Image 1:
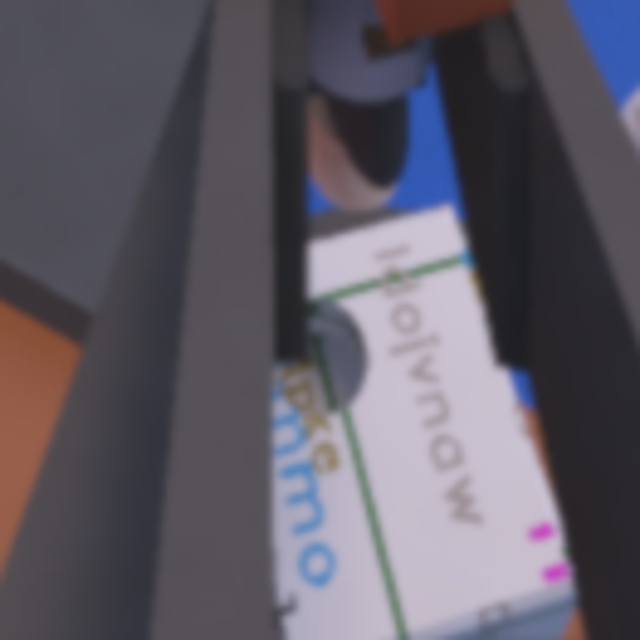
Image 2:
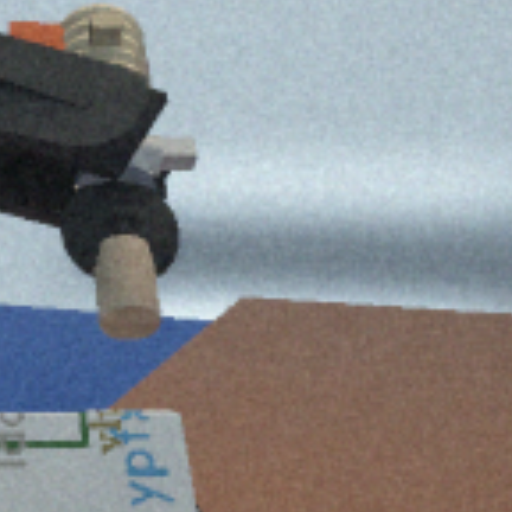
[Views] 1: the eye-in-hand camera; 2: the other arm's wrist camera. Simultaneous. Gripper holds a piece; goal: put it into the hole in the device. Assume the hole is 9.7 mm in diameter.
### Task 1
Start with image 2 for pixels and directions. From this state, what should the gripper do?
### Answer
Shift the piece 8.4 mm left and 4.3 mm away from the camera. Then push it straight in.
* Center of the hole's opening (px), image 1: (318, 355)
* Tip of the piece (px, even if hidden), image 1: (355, 163)
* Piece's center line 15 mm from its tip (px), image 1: (360, 79)
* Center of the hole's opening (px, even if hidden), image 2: (82, 480)
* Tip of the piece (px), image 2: (130, 323)
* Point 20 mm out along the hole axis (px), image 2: (70, 341)
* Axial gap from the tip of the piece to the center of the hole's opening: 19.1 mm
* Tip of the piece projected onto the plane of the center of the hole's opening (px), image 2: (149, 458)
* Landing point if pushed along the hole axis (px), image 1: (348, 253)
